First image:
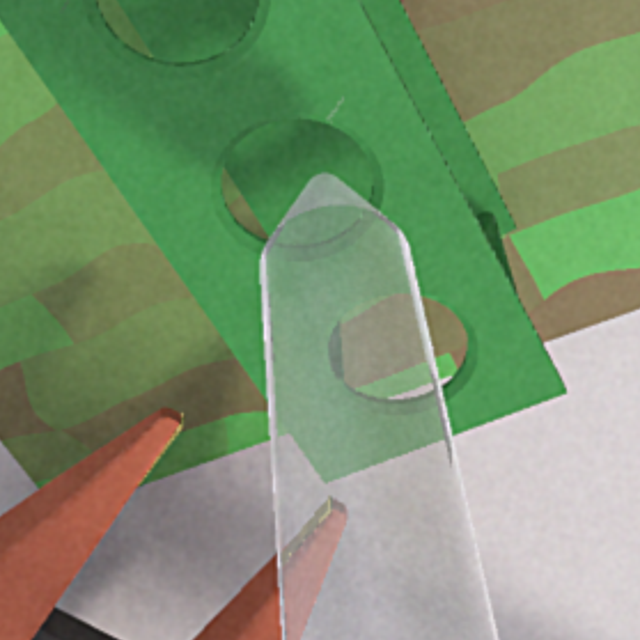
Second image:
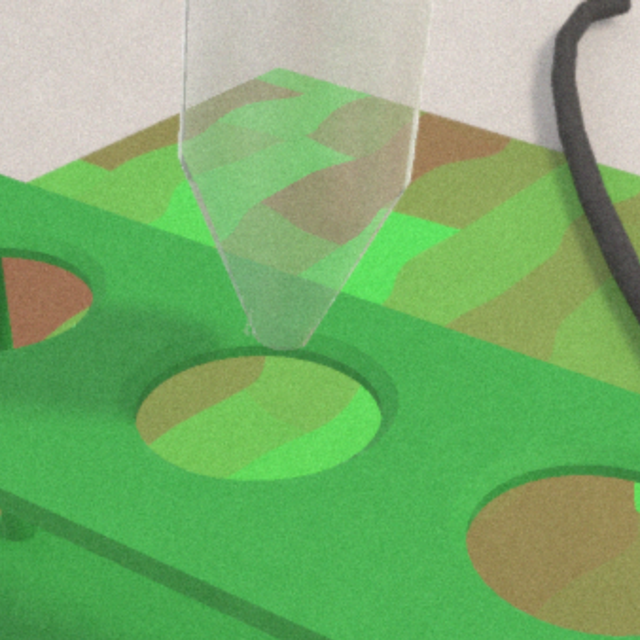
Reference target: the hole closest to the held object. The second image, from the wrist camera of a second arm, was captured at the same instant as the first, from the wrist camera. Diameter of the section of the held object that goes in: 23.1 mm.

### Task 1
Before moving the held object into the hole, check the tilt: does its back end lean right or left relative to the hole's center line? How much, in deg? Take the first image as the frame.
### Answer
3° right
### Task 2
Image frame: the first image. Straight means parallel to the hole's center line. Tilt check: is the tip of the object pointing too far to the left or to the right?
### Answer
left
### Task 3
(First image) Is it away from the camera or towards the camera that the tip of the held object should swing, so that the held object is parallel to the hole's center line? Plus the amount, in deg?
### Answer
4° away
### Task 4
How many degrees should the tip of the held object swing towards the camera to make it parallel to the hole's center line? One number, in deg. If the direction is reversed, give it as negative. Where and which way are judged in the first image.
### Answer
-4
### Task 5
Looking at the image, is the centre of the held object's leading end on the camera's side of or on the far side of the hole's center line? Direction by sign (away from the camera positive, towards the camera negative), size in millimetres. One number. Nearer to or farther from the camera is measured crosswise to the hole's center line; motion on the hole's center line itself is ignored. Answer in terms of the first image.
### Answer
-3.2
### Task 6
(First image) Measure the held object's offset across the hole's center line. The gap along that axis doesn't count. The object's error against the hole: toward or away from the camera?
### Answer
Toward
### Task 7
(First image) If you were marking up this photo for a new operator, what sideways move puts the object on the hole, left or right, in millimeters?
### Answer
Left, 4.6 mm
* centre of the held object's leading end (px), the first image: (324,187)
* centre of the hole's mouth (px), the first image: (297,190)
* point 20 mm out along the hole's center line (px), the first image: (298,256)
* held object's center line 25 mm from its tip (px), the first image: (338,283)
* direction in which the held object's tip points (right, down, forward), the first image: [-0.02, -0.58, 0.82]
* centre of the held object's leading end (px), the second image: (282,335)
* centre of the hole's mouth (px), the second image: (258,398)
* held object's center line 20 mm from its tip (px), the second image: (295,167)
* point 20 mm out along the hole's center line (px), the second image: (254,228)
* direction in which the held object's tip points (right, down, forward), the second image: [-0.12, 0.79, 0.60]
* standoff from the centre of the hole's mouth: 4.7 mm
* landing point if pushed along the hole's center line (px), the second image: (282,373)
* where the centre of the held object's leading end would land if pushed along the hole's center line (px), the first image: (323,173)
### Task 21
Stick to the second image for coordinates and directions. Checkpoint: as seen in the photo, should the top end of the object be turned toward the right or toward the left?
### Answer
left
